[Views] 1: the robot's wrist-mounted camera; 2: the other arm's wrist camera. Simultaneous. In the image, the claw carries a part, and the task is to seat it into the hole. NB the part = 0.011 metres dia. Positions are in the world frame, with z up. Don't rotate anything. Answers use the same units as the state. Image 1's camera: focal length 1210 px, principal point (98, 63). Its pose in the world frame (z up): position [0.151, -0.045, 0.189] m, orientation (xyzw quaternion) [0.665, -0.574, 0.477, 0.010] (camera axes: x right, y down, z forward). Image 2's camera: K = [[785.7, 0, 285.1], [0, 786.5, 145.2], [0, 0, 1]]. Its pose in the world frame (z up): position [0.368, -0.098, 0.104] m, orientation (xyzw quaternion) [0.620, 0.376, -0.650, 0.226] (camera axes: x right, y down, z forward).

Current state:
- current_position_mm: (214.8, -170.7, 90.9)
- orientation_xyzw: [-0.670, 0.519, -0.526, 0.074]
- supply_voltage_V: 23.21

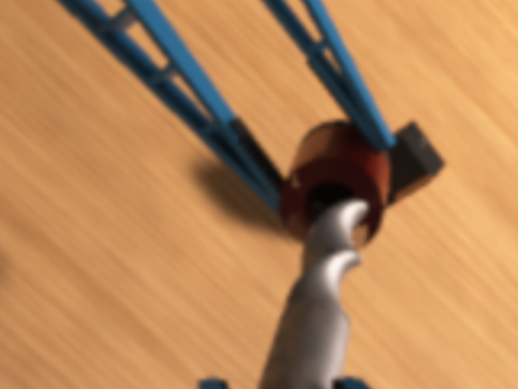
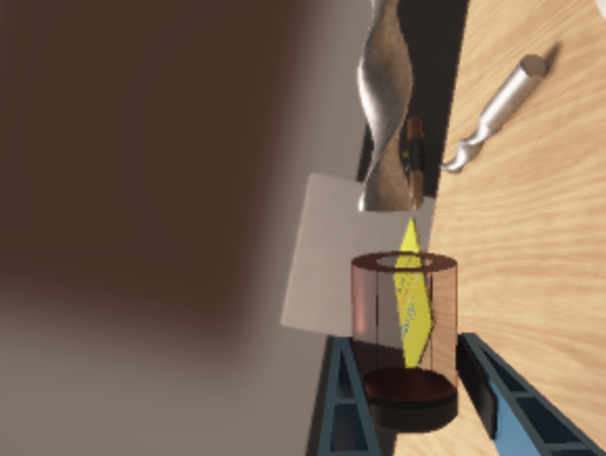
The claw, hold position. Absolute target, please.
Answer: (214.8, -170.7, 90.9)
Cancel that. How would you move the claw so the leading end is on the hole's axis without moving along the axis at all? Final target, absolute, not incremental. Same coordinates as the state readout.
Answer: (214.6, -169.7, 87.6)
